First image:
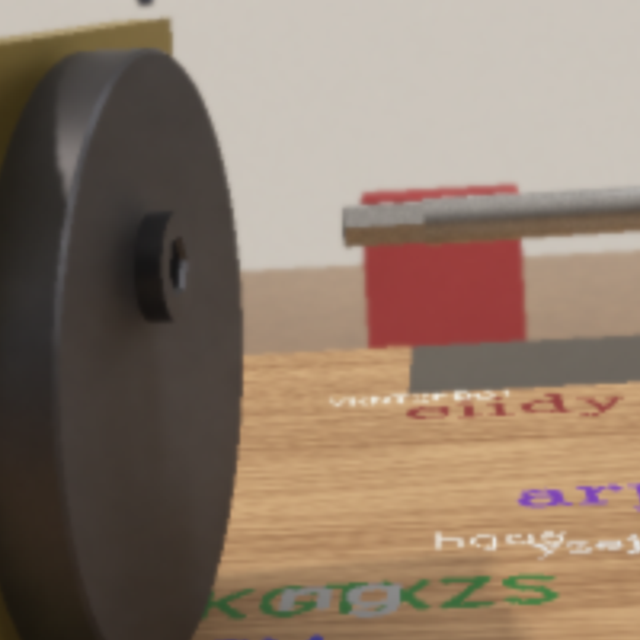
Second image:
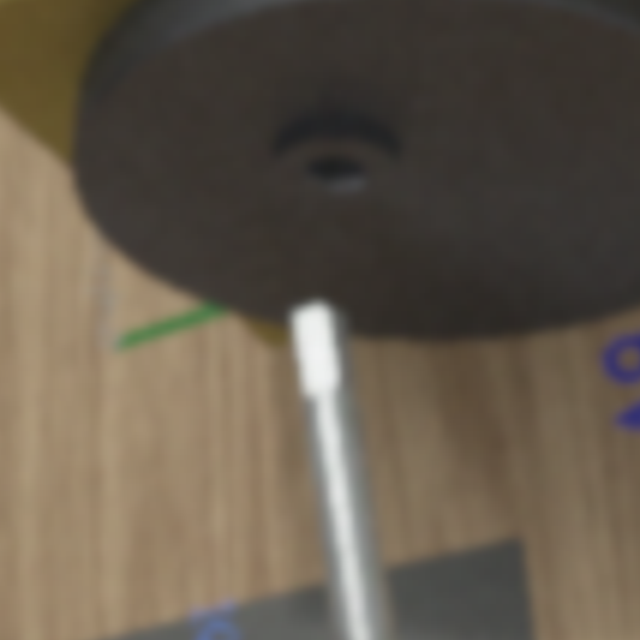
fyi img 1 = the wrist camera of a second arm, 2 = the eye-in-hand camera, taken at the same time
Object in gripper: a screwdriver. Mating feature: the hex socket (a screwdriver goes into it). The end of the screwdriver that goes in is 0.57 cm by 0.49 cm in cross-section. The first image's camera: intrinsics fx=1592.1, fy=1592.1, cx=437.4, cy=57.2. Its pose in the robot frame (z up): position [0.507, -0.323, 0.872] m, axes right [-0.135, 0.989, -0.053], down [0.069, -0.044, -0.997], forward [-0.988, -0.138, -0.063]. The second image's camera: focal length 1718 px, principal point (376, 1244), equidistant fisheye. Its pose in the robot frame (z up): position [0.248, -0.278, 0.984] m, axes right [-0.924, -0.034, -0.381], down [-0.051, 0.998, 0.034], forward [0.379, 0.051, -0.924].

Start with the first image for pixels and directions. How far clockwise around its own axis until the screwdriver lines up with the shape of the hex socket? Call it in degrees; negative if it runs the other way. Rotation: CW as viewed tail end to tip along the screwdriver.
-6

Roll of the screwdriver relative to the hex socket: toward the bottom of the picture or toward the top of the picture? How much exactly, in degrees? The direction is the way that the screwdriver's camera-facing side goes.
up, 6°

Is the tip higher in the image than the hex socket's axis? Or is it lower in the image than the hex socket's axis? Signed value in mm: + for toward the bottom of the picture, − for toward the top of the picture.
-4

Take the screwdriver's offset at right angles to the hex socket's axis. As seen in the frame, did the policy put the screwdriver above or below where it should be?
Above

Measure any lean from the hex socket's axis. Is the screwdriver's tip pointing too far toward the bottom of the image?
Yes

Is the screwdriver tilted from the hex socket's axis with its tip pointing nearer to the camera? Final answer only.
yes

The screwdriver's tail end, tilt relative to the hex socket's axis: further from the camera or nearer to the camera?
further
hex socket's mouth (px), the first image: (178, 266)
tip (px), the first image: (342, 226)
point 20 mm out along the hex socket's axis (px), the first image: (336, 261)
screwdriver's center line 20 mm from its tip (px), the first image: (505, 216)
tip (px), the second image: (317, 319)
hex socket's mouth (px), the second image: (336, 173)
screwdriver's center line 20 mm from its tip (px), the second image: (343, 487)
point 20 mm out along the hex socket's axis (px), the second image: (331, 329)
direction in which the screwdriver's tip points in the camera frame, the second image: [-0.13, -0.99, 0.02]
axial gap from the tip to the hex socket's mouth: 21 mm
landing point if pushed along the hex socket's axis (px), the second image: (323, 153)
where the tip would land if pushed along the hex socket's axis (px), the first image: (177, 232)
